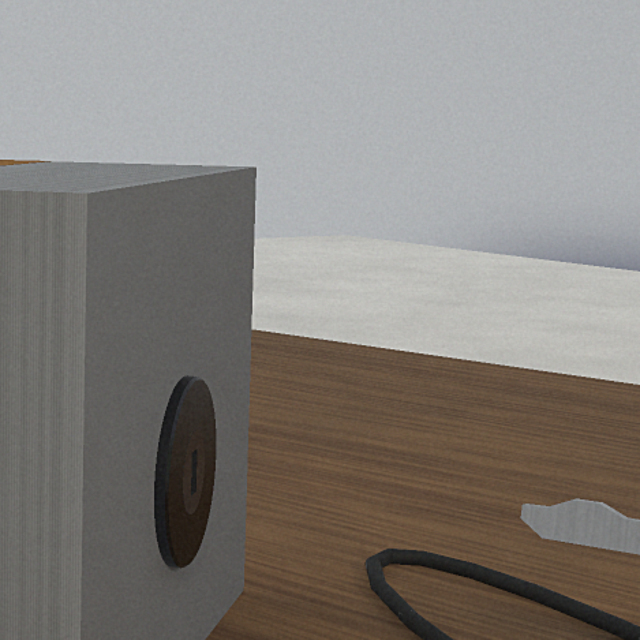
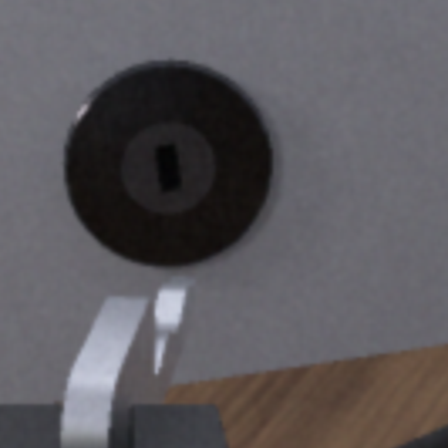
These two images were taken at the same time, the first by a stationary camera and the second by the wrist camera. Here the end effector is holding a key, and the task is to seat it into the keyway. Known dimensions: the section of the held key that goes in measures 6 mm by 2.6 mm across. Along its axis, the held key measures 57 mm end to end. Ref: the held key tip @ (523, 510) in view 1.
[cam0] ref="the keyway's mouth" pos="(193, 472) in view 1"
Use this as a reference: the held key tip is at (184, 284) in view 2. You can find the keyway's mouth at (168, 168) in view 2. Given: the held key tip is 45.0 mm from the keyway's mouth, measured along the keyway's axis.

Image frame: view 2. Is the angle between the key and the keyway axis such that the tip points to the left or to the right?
Right
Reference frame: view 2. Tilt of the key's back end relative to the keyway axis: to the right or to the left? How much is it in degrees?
Left, 10.3 degrees
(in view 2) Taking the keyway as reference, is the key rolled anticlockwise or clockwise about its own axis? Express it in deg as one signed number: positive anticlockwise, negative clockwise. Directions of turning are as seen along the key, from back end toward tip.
-9.2
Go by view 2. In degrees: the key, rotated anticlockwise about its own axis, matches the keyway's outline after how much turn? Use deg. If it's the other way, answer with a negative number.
+9.2
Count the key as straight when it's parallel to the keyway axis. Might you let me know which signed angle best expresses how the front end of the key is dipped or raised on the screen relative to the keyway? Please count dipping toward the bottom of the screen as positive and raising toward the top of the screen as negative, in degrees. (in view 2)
-2.9°
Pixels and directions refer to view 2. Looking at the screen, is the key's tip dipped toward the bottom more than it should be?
No
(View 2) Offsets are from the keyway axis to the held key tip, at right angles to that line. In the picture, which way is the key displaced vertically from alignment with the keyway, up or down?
Down
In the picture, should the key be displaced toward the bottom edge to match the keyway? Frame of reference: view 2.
No
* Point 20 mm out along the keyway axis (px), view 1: (335, 485)
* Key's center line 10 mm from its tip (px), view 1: (602, 523)
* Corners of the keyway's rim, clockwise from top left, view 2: (153, 146), (176, 142), (183, 190), (160, 193)
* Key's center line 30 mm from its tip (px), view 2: (139, 400)
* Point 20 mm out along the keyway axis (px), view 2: (174, 211)
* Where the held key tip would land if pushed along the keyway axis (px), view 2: (168, 175)
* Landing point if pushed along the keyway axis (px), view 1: (193, 479)
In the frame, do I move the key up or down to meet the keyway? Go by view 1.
up
